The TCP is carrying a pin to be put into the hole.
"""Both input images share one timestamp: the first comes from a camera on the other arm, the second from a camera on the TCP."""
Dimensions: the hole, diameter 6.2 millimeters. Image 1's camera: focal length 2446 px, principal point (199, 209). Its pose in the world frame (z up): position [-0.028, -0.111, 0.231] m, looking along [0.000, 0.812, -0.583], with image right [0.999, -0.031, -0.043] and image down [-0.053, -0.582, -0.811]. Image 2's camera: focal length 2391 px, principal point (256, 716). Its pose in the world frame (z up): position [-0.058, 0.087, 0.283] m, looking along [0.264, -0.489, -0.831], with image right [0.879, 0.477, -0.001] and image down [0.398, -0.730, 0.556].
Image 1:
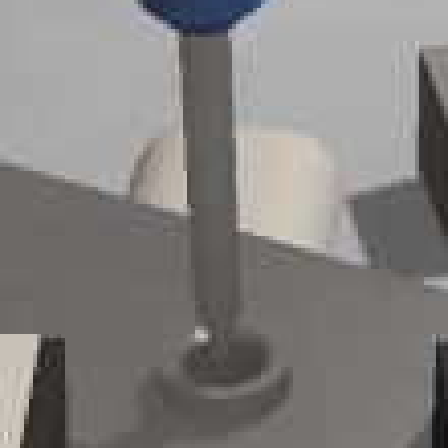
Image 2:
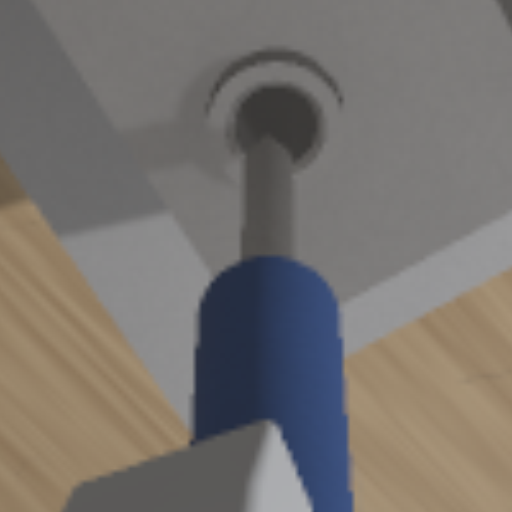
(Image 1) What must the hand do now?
It's lined up and straight, so slide it straight in.
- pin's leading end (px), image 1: (220, 361)
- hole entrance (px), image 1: (223, 355)
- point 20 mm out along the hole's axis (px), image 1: (212, 136)
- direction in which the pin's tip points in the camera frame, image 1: [0.04, 0.81, 0.58]
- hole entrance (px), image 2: (275, 129)
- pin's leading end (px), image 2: (267, 139)
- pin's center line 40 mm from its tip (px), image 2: (269, 377)
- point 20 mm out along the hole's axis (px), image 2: (277, 235)
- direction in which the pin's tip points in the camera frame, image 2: [0.00, -0.56, 0.83]
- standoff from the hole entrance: 0.2 mm
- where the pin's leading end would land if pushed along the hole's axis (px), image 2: (267, 138)
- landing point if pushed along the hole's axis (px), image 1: (220, 362)

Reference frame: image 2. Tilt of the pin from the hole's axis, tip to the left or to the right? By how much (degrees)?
0.0°
